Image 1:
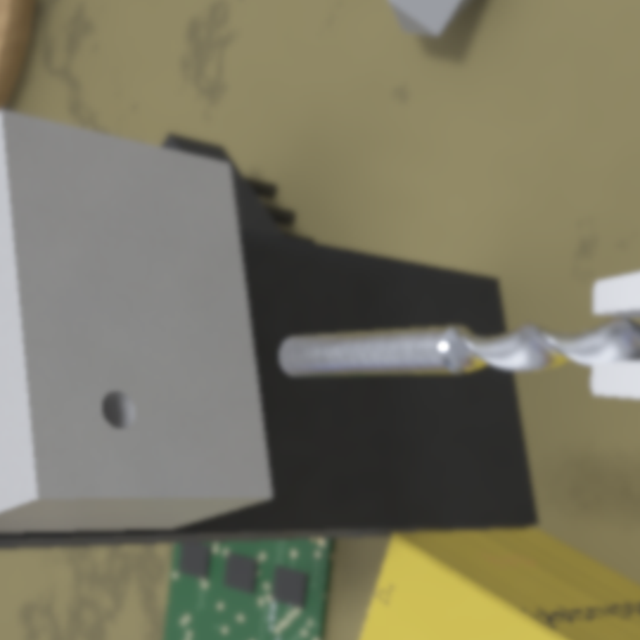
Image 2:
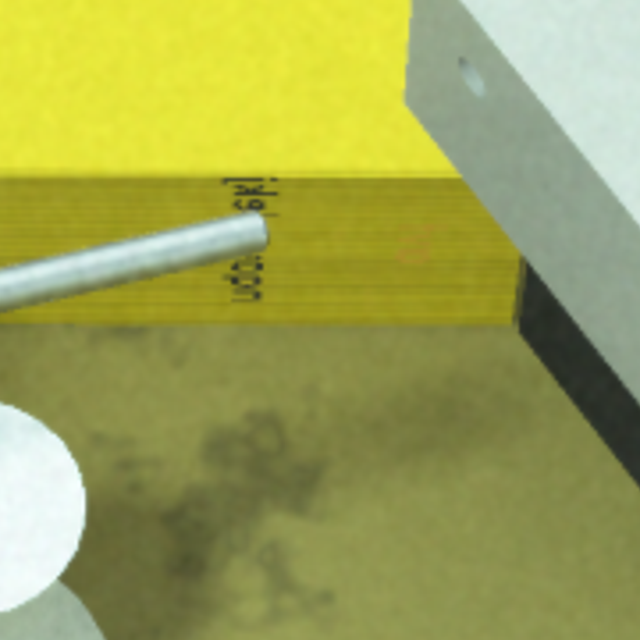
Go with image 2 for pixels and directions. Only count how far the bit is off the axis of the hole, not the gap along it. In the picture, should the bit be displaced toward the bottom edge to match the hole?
No

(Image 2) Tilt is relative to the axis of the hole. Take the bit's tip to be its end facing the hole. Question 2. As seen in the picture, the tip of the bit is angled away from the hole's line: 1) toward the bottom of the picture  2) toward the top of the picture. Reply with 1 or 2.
1

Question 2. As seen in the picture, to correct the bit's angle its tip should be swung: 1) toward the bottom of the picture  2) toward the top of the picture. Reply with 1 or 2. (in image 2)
2

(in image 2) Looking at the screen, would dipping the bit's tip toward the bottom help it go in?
No

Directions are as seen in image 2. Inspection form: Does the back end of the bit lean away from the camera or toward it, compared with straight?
The back end leans 5° toward the camera.

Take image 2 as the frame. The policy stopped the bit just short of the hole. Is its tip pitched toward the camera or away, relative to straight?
Its tip is pitched away from the camera.

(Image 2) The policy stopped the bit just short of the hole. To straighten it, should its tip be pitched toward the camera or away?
Its tip should be pitched toward the camera.

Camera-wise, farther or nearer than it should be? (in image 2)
Farther

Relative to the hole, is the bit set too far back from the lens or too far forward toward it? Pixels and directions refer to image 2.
Too far back from the lens, 4 mm.
